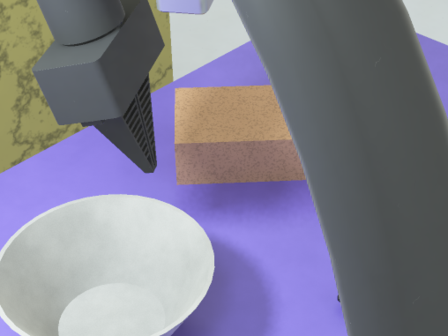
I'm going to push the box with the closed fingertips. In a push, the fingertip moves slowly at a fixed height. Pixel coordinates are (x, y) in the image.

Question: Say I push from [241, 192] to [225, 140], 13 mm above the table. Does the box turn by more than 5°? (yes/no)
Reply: yes
